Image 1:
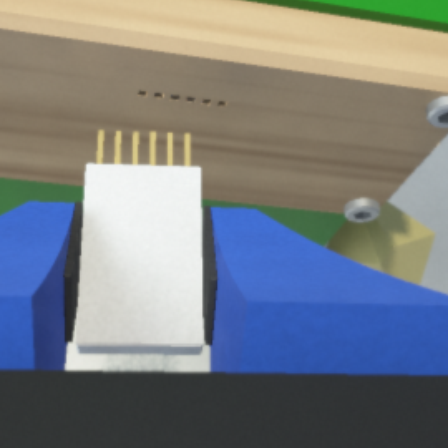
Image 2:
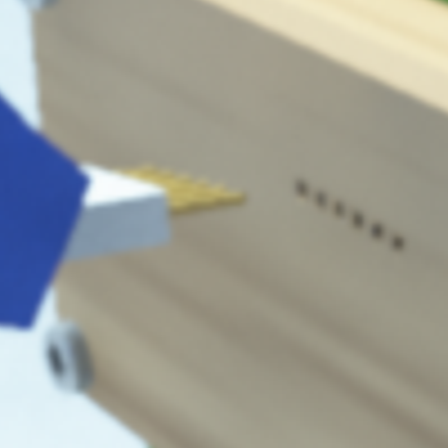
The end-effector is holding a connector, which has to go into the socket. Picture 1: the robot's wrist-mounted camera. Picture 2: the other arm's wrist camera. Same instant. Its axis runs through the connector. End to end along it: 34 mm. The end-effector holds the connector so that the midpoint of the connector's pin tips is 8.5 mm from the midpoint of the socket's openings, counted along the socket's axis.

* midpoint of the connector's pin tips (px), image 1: [144, 133]
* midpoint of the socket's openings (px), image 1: [182, 99]
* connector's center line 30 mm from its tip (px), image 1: [140, 320]
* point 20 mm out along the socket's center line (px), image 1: [181, 213]
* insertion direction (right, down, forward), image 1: [-0.02, -0.90, 0.44]
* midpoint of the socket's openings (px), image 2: [347, 216]
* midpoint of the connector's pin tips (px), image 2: [197, 185]
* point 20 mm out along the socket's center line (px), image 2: [96, 280]
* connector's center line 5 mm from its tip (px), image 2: [135, 195]
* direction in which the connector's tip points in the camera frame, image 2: [0.83, -0.21, 0.51]
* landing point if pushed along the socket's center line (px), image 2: [300, 160]
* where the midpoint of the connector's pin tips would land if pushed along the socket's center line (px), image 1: [145, 85]
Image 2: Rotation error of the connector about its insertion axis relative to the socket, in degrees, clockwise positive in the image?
-8.8
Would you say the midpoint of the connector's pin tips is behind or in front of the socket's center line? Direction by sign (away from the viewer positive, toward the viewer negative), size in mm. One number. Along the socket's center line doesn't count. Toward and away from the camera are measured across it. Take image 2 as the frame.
4.8
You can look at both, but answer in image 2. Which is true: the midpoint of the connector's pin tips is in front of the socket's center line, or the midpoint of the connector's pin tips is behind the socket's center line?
behind
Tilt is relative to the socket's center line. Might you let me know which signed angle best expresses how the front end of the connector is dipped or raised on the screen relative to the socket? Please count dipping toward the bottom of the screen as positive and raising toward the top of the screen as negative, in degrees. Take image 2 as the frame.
+3.5°
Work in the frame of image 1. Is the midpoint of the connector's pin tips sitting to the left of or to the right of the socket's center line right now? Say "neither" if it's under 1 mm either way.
left
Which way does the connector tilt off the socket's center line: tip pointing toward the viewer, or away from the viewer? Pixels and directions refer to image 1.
away
